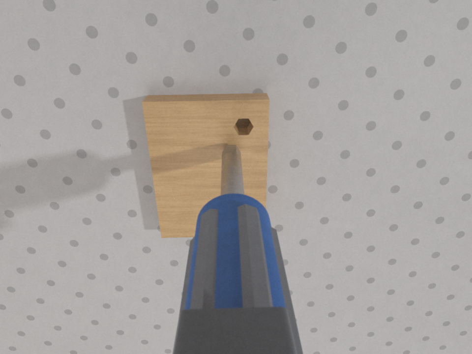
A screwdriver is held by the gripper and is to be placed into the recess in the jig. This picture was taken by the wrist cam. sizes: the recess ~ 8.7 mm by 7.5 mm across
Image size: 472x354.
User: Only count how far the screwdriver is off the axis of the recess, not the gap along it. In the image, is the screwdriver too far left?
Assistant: Yes

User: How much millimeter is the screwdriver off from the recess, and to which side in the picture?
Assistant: 6 mm to the left

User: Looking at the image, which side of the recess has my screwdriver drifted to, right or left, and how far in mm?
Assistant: Left, 6 mm

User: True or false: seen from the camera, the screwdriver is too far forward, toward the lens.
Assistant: False

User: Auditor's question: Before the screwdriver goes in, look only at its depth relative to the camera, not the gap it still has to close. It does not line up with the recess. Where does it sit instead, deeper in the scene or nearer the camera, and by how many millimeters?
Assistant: Deeper in the scene, 10 mm

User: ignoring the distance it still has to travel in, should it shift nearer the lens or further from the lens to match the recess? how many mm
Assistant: nearer the lens, 10 mm
